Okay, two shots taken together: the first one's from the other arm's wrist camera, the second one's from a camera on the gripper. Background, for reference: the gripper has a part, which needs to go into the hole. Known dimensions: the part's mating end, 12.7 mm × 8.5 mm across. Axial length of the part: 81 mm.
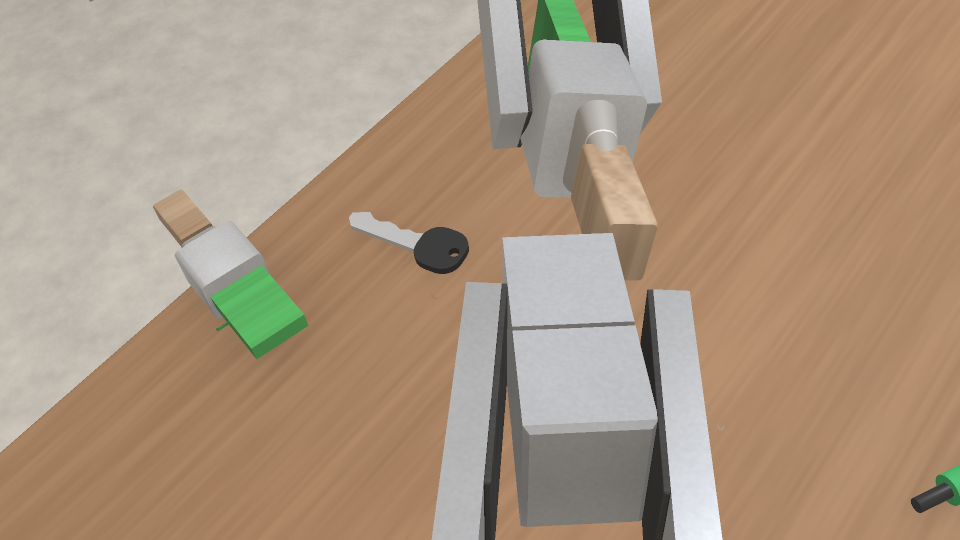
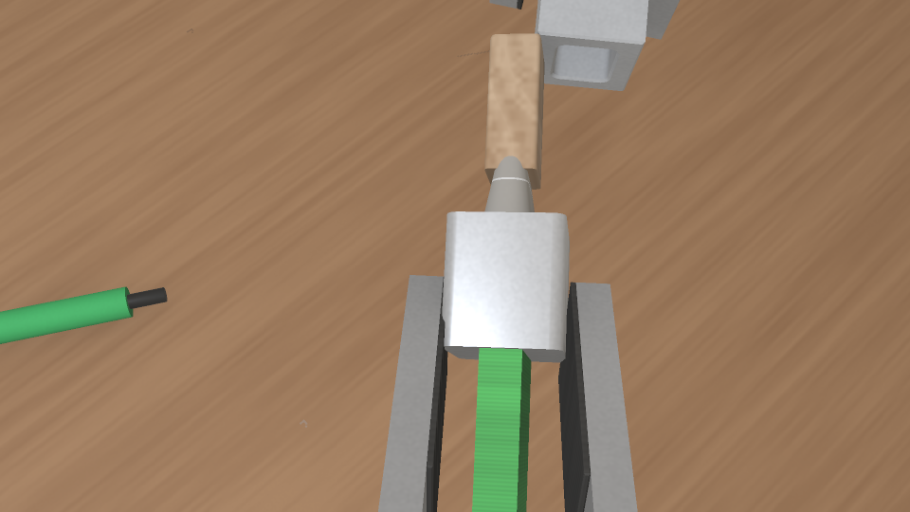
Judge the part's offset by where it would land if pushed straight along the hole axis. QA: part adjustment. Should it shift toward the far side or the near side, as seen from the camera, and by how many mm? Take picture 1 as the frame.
Far side, 3 mm

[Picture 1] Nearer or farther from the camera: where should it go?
farther

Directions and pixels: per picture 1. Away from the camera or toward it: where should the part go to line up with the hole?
Away from it

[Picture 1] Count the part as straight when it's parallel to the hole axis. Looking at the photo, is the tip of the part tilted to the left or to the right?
To the right.

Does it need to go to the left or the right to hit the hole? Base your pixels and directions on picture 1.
left

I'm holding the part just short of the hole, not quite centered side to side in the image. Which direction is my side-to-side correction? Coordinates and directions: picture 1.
Leftward.

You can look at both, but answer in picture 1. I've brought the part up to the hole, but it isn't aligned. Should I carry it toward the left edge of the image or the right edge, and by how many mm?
The left edge, 13 mm
